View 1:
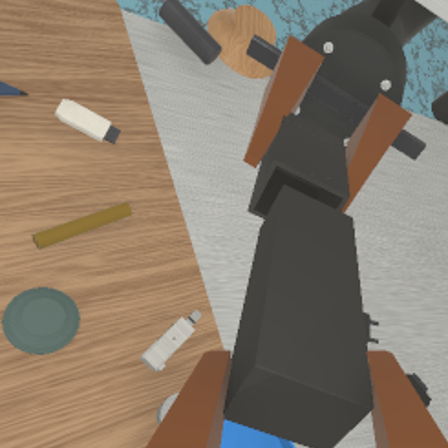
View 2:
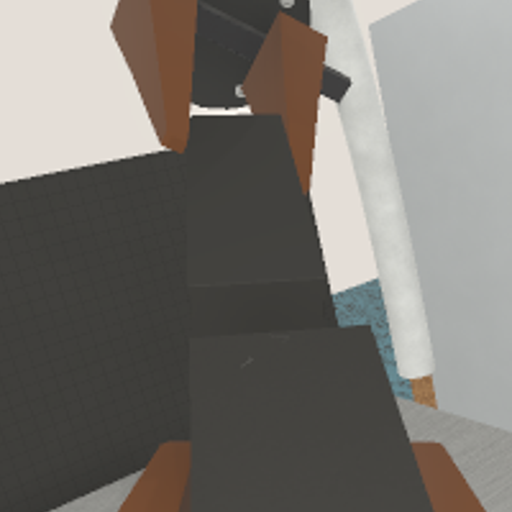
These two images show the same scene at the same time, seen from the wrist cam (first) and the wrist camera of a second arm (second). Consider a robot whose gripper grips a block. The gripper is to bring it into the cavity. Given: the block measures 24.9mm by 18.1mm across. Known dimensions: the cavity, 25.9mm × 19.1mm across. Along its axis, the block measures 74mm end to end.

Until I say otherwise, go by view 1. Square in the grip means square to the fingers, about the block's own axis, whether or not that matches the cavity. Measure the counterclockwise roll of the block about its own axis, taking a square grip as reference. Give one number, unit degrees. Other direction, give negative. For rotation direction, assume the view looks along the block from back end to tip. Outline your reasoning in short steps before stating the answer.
Across its tip, its midline runs from (271, 206) to (338, 238)
Square in the fingers, that would run from (267, 221) to (344, 223)
So it's rolled about 27° clockwise
Answer: -27
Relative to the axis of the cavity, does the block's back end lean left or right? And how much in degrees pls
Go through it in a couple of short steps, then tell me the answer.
Tip at (305, 222)
50 mm back along its center line: (299, 329)
If it were straight, that would be at (299, 329)
The difference has a component of 0.0 px left
At about 4.21 px/mm, that's 0.0 / 4.21 = 0.0 mm
Its back end leans asin(0.0 / 50) = 0° that way
Answer: 0°
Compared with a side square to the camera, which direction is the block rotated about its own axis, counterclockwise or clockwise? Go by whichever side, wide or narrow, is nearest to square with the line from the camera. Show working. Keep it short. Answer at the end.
Across its tip, its midline runs from (271, 206) to (338, 238)
Square to the camera, that would run from (267, 220) to (343, 224)
So it's rolled about 25° clockwise
Answer: Clockwise
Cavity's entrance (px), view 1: (297, 204)
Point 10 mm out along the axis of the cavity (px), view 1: (296, 218)
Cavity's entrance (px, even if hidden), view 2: (281, 379)
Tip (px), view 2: (259, 320)
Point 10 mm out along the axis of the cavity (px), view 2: (275, 340)
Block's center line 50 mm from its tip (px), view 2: (240, 188)
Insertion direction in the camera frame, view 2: [0.14, 0.65, -0.74]
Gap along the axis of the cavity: 13.7 mm
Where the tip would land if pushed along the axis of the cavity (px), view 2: (266, 372)
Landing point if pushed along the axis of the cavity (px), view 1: (307, 202)
